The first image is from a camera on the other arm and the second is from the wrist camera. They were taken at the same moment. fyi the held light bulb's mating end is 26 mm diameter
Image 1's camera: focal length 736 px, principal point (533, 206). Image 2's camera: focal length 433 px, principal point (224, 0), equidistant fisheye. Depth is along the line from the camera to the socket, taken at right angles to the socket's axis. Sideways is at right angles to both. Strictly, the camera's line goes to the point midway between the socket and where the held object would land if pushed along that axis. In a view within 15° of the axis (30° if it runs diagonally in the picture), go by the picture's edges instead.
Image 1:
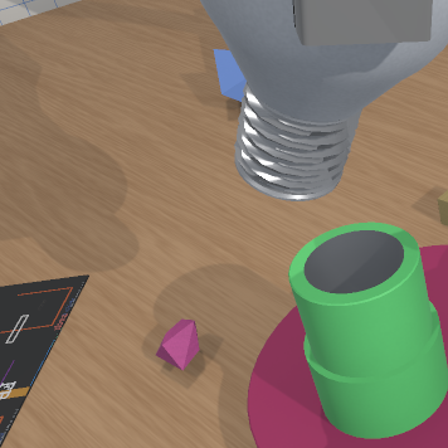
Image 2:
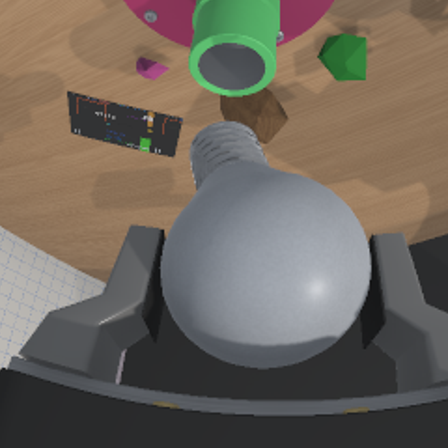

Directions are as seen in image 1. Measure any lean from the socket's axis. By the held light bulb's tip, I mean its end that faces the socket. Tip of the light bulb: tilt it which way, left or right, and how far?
20° to the right
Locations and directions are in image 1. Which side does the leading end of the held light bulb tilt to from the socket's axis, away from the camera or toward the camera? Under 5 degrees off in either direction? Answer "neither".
Away
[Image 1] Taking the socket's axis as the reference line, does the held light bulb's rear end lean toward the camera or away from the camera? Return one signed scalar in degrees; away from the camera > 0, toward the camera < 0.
-17
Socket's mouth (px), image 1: (354, 260)
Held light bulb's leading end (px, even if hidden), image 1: (289, 165)
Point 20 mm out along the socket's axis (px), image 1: (339, 199)
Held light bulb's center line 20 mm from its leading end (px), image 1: (303, 103)
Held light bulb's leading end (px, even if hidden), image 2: (223, 148)
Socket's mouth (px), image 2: (231, 67)
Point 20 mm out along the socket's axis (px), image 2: (227, 106)
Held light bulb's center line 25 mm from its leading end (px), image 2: (238, 192)
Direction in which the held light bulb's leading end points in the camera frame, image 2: [-0.19, -0.26, 0.95]
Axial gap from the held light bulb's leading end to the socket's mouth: 3.3 cm
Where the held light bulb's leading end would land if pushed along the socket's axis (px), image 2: (230, 84)
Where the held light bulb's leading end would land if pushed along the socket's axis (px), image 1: (318, 268)
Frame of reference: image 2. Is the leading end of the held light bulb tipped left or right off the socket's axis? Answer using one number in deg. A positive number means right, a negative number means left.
-14
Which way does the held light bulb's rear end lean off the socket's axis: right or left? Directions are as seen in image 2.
Right
